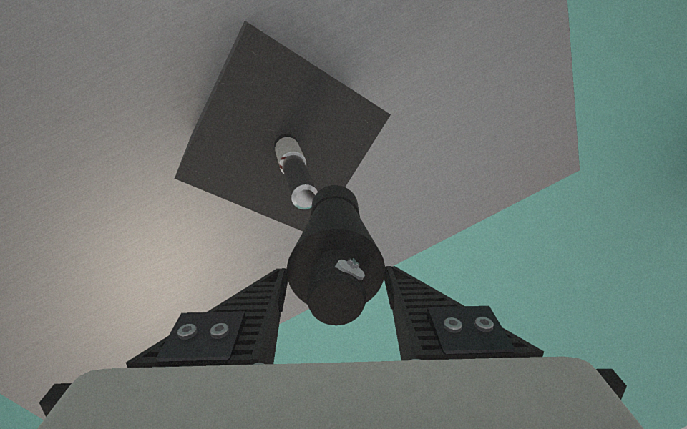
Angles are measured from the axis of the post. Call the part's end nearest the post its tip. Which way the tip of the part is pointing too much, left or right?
It points too much to the right.

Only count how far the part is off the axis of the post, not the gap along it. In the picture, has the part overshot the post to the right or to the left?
It has overshot to the right.

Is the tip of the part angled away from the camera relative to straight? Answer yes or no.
yes

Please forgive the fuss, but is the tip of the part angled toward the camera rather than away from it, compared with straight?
No

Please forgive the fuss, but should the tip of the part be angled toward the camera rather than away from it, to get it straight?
Yes
